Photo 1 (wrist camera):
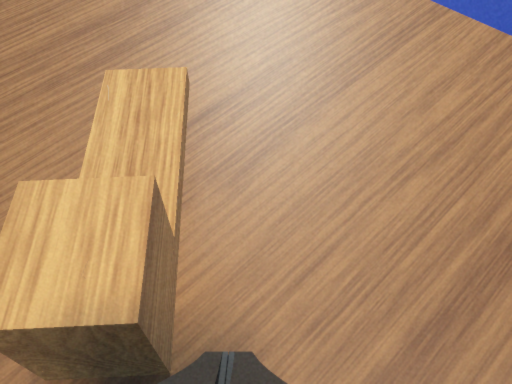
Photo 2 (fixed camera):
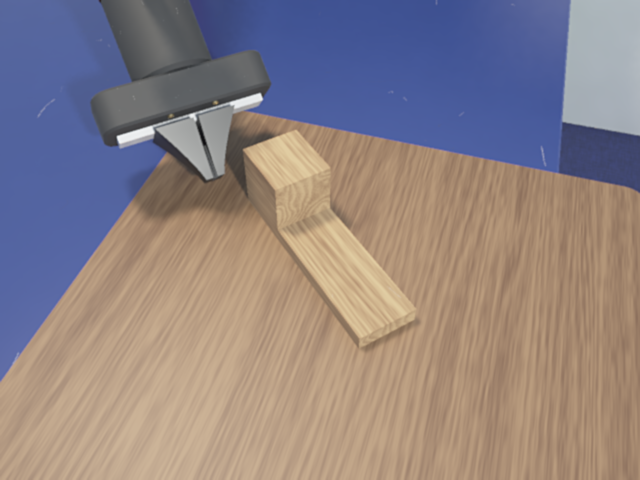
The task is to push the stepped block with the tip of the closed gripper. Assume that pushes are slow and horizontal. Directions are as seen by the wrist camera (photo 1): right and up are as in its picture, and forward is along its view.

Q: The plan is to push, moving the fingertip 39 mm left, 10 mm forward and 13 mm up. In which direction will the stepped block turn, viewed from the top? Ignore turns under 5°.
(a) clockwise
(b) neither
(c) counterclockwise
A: a
